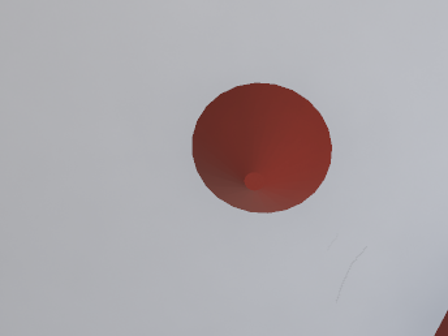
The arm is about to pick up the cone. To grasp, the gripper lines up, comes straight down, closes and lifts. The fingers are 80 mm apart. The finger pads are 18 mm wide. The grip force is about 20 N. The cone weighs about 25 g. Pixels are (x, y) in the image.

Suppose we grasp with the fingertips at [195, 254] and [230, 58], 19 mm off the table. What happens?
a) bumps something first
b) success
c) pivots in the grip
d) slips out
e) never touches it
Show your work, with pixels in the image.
Way in: clear.
The fingers overlap it by 6 mm from their tips.
They meet a corner or a slope.
That's too steep for friction to hold.
Answer: d
